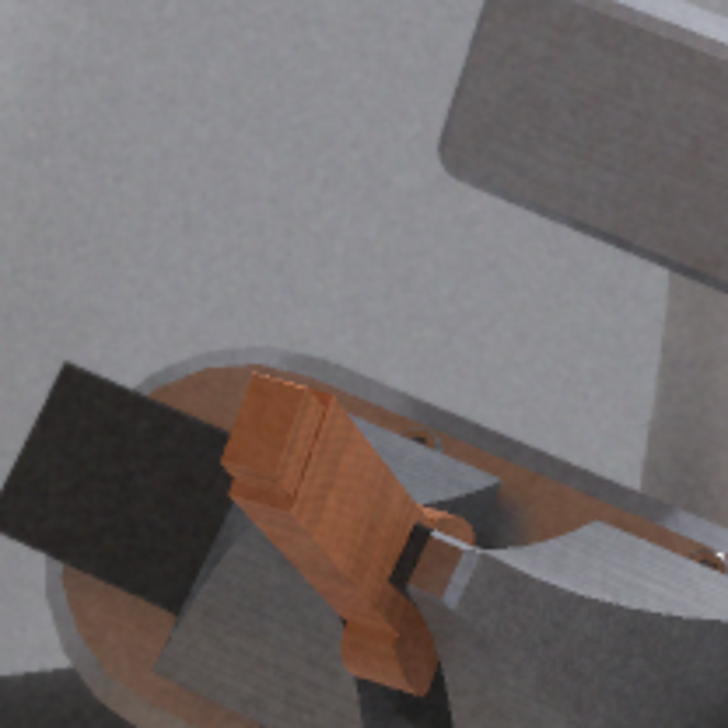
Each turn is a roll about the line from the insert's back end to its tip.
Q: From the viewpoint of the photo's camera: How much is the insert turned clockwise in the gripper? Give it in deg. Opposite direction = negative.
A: -7

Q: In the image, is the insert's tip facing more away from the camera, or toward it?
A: toward

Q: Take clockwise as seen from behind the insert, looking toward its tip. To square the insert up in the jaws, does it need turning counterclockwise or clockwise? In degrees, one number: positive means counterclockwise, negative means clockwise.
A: 7
